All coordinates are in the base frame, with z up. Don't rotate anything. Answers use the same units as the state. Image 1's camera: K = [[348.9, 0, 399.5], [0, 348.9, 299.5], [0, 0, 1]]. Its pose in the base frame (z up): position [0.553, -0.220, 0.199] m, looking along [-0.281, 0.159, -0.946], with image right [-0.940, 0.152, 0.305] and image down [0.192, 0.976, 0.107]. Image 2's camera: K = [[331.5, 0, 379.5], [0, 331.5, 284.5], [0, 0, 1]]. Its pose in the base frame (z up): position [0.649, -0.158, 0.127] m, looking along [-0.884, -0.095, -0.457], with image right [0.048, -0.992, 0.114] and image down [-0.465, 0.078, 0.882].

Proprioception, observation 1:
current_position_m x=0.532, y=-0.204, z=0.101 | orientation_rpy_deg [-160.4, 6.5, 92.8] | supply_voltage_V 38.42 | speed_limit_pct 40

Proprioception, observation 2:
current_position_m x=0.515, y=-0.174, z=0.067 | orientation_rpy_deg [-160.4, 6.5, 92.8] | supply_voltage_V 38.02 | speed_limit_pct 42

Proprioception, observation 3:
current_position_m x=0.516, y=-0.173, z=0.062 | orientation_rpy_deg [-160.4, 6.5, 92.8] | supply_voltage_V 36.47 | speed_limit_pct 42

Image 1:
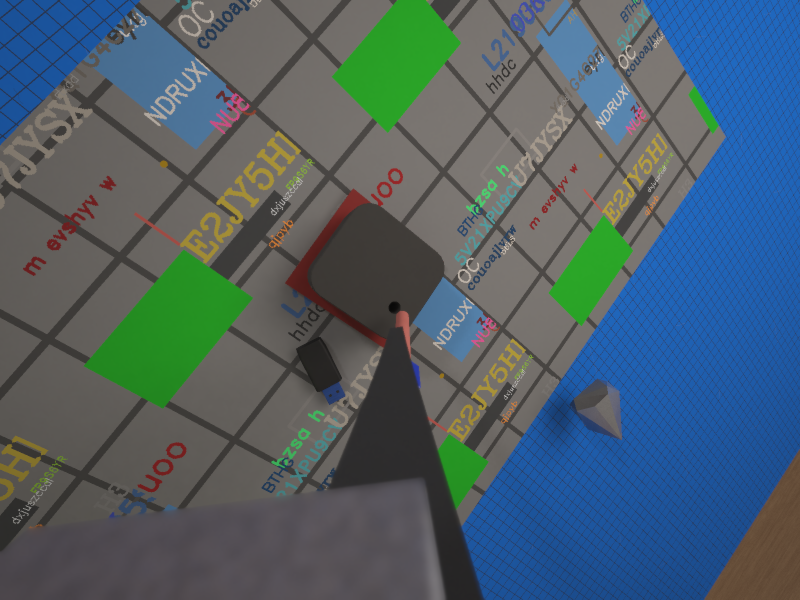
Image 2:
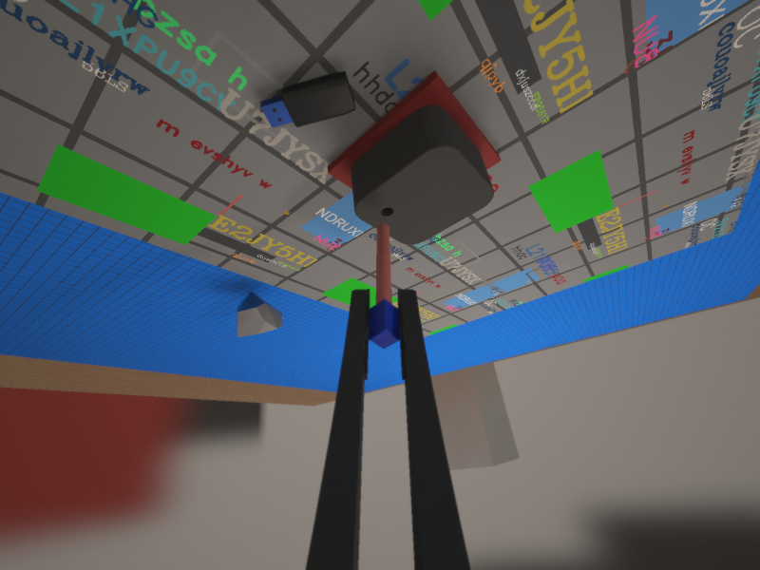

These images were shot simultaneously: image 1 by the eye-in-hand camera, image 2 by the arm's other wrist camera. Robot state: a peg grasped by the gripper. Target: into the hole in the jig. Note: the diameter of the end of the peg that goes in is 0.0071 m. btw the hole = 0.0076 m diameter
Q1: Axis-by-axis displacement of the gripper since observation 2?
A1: x=0.001, y=0.001, z=-0.005

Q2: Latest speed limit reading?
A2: 42%

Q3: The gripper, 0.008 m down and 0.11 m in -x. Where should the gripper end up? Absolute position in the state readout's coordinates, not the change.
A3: x=0.406, y=-0.173, z=0.054
